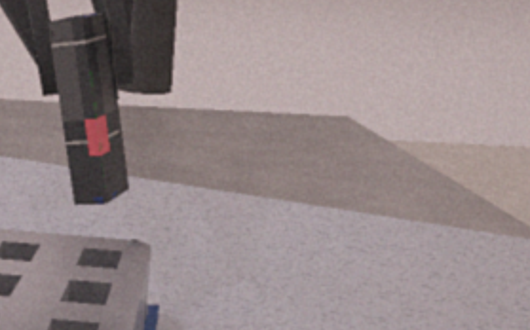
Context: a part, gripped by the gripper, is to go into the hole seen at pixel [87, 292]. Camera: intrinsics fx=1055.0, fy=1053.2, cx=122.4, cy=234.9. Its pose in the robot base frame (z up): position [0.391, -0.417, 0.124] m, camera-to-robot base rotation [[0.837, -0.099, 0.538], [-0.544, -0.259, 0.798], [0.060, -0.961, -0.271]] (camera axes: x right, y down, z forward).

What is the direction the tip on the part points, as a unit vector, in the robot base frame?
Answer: [0.15, -0.12, -0.98]
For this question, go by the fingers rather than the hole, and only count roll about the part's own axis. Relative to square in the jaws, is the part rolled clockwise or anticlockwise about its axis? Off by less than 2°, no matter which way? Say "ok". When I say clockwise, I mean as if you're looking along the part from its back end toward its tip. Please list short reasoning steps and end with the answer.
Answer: Across its tip, its midline runs from [86, 198] to [118, 196]
Square in the fingers, that would run from [84, 199] to [119, 194]
So it's rolled about 27° clockwise
Answer: clockwise
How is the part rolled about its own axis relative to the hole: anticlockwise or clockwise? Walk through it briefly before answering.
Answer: Across its tip, its midline runs from [86, 198] to [118, 196]
Matched to the hole, that would run from [84, 199] to [119, 195]
So it's rolled about 17° clockwise
Answer: clockwise
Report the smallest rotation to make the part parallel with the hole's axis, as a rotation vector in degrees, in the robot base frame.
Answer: [7, 8, 0]
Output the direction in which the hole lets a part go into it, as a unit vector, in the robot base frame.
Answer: [0.00, 0.00, -1.00]
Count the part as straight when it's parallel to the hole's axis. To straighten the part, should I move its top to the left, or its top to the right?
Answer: Top to the right
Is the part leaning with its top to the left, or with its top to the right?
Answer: Top to the left
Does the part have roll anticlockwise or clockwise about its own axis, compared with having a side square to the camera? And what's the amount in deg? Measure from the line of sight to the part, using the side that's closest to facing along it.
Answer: 25° clockwise
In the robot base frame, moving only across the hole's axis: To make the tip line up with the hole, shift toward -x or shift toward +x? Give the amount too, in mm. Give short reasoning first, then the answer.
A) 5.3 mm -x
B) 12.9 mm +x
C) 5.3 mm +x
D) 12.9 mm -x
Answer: Move to the right ≈ -2.9 mm, along [0.84, -0.54, 0.00]
Move further from the camera ≈ -19.3 mm, along [0.54, 0.84, 0.00]
x: -2.9 × 0.84 + -19.3 × 0.54 = -12.9 mm
Answer: D
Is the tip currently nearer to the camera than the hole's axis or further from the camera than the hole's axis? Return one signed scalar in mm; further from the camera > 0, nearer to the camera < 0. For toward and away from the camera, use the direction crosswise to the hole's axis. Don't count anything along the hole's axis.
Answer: 19.3
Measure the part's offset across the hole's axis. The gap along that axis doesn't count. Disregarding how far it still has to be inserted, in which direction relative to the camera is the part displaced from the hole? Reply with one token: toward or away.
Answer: away
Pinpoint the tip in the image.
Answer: [102, 197]
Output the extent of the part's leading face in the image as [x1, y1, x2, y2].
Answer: [74, 189, 129, 205]
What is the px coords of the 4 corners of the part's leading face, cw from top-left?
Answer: [74, 205], [97, 190], [129, 189], [107, 204]
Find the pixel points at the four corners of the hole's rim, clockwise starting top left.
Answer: [69, 279], [112, 283], [105, 305], [59, 301]
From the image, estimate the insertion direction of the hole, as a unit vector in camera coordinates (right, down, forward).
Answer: [-0.06, 0.96, 0.27]
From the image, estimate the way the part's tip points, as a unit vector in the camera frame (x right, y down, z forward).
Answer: [0.13, 0.96, 0.25]
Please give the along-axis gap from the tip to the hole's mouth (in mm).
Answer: 23.0
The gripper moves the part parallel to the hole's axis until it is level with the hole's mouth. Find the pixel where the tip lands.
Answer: [98, 271]
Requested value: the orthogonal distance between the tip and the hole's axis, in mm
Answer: 19.6
